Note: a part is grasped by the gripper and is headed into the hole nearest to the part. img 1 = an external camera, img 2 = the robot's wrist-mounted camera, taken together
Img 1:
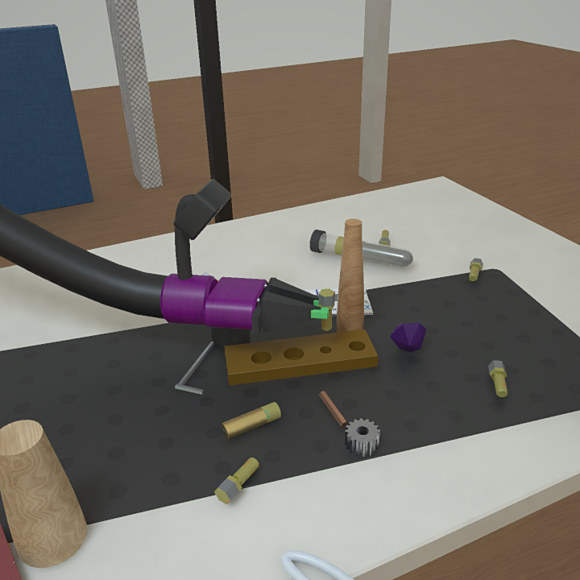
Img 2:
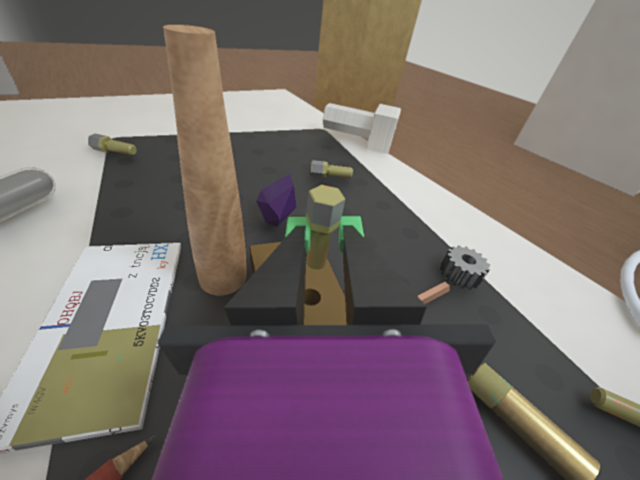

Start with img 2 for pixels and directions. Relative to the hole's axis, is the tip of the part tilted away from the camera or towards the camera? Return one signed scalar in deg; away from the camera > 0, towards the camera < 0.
0.0

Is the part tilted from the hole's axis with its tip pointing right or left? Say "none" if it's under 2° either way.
none
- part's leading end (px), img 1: (326, 328)
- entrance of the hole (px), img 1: (325, 349)
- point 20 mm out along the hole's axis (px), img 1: (325, 332)
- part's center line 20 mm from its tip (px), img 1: (326, 311)
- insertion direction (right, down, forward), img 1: [0.02, 0.85, 0.52]
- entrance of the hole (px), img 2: (310, 296)
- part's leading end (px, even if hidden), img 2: (315, 264)
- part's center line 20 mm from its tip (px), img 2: (320, 232)
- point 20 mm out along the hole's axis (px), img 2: (314, 271)
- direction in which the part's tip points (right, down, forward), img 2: [-0.12, 0.76, 0.64]
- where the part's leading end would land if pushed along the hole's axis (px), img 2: (310, 295)
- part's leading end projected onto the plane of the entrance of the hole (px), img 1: (326, 349)
